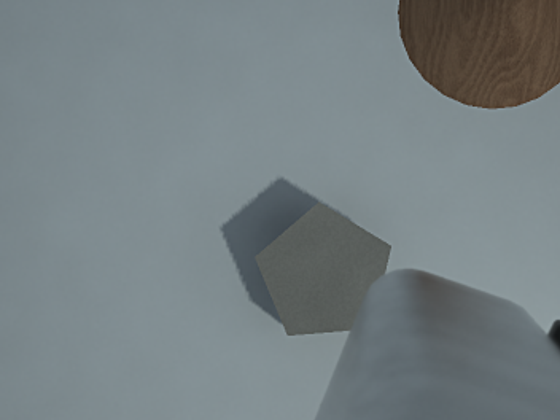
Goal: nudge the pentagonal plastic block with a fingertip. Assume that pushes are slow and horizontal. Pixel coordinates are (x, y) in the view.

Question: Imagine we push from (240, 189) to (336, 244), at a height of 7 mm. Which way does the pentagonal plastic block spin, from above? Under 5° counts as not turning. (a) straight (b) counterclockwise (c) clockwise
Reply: c
